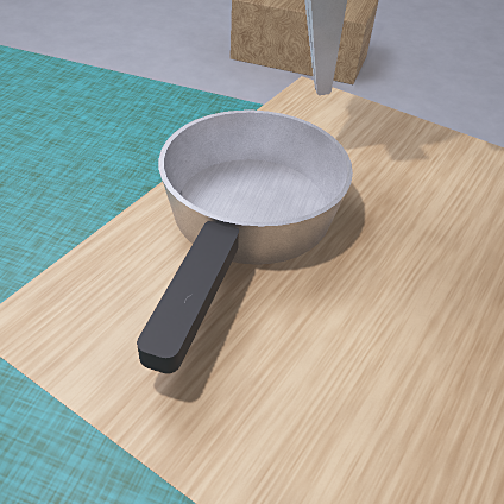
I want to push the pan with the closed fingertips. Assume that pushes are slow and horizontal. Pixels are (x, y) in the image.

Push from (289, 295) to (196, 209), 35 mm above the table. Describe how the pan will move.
It slides, and turns clockwise by about 25° (seen from above).
